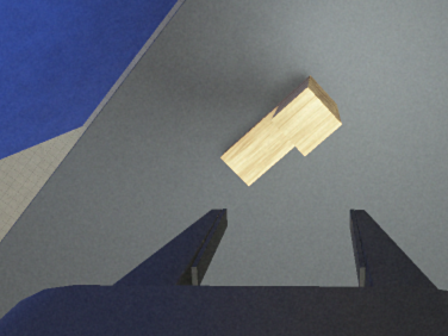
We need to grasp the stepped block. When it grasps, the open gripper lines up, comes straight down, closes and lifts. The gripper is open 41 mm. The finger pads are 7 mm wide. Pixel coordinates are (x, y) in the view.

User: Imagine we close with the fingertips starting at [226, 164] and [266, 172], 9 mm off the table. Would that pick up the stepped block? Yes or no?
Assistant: No
